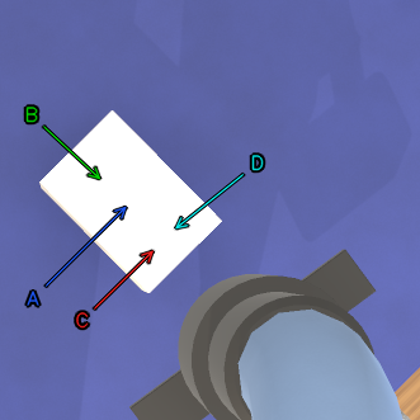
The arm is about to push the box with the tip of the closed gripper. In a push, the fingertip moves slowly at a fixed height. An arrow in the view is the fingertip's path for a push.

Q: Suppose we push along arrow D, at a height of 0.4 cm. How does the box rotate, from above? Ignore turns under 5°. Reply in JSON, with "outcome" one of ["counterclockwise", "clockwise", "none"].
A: {"outcome": "clockwise"}
